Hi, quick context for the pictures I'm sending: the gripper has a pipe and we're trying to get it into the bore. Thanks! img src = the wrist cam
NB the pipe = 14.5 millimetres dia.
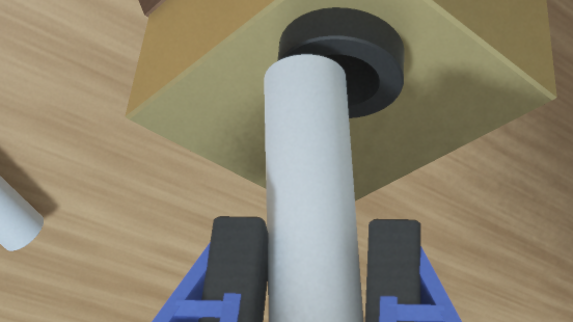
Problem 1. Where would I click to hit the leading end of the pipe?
[305, 79]
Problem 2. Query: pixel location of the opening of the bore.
[339, 81]
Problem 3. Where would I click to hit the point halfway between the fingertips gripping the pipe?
[319, 232]
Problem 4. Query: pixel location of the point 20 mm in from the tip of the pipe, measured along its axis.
[309, 177]
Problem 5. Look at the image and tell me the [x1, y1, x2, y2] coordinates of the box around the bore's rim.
[299, 54, 379, 105]
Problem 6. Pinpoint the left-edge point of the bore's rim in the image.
[299, 77]
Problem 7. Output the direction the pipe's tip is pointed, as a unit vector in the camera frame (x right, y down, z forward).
[-0.08, -0.87, 0.49]
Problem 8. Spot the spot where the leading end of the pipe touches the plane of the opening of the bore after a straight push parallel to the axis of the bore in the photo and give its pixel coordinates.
[306, 65]
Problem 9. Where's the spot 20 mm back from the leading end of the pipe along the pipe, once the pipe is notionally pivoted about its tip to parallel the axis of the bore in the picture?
[295, 172]
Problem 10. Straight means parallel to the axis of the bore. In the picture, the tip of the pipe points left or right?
left
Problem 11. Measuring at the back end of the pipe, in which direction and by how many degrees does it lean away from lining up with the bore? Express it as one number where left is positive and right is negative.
-7°
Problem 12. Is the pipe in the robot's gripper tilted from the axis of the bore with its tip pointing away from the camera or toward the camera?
toward
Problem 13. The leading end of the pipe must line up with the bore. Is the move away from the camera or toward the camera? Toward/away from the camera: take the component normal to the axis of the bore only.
away
